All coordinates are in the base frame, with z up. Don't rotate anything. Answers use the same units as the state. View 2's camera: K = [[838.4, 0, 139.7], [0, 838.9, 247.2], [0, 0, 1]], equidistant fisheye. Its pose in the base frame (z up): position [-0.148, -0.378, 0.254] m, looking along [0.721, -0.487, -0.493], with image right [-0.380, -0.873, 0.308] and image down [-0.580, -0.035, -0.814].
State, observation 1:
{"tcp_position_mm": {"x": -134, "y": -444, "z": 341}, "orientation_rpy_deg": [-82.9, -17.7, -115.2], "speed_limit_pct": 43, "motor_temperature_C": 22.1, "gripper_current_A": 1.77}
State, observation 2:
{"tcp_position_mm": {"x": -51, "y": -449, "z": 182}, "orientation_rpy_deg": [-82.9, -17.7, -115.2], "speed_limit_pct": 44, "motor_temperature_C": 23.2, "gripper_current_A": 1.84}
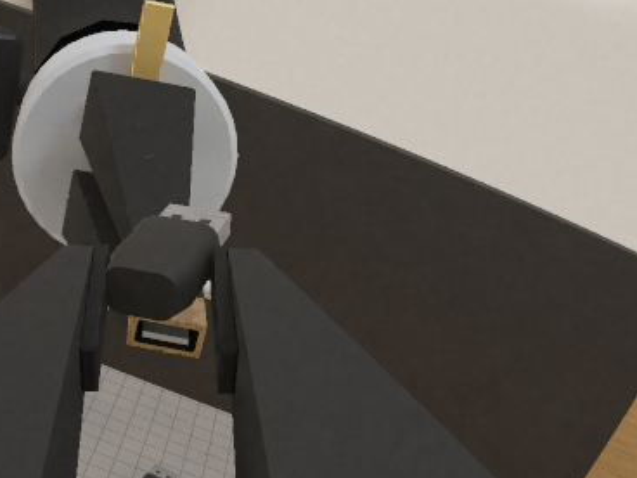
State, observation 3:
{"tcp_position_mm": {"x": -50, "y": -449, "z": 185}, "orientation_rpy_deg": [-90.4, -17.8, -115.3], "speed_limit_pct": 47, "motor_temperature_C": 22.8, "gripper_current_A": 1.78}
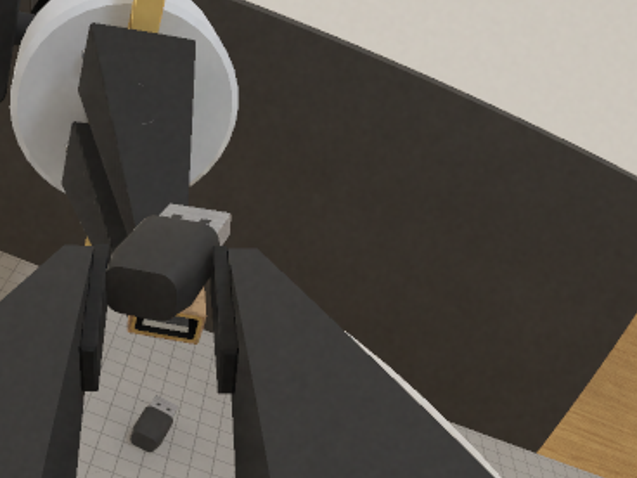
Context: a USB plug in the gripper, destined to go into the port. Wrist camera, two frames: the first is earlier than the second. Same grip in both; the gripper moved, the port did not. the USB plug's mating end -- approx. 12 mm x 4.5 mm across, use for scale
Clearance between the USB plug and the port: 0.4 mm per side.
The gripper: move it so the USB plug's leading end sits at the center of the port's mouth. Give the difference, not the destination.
{"x": 2, "y": -4, "z": -28}
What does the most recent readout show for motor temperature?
22.8 C
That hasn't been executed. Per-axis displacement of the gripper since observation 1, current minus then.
{"x": 84, "y": -5, "z": -156}
